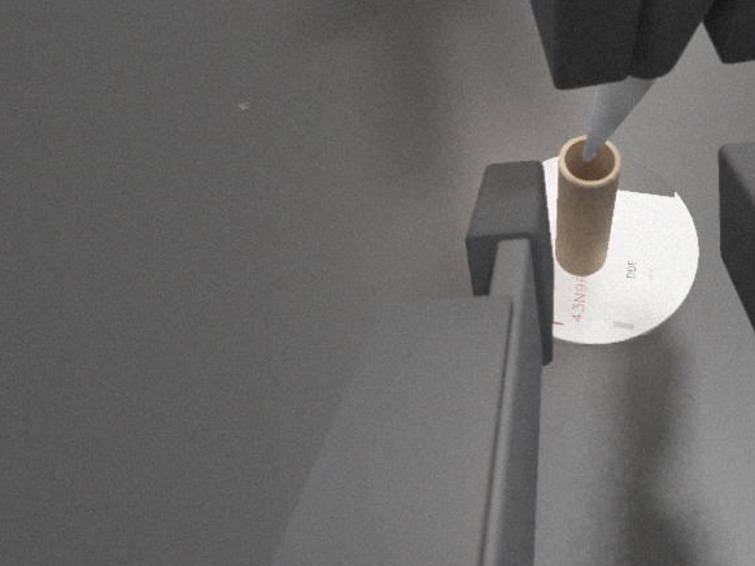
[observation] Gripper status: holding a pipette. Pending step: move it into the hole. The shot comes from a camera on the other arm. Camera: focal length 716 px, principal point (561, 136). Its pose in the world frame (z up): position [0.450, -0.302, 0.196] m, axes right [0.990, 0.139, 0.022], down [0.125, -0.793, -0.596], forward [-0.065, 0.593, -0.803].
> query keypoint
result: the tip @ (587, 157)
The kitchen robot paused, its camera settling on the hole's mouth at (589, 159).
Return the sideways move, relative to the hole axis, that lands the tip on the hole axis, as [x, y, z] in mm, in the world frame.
[0.5, 3.1, 0.0]

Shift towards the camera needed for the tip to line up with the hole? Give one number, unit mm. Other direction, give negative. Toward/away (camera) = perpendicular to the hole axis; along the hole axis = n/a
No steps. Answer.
-3

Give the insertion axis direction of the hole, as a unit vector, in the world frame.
[0.00, 0.00, -1.00]

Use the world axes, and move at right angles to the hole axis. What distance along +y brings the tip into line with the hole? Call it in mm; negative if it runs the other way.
3

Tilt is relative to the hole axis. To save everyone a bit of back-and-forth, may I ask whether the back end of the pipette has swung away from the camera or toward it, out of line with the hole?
Toward

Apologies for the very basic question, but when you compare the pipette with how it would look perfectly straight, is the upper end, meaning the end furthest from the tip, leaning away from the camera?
No

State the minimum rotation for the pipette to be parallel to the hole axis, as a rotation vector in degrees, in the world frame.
[-8, -10, 0]
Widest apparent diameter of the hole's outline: 51 px
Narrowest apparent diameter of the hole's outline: 42 px
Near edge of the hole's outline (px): (587, 181)
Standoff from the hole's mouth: 5 mm
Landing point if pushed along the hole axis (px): (585, 172)
